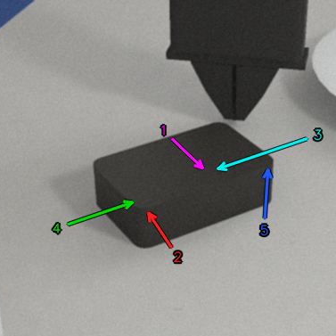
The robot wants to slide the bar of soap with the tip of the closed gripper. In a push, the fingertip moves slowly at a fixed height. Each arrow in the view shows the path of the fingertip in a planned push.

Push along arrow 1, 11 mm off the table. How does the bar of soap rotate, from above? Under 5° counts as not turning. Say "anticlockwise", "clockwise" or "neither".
clockwise
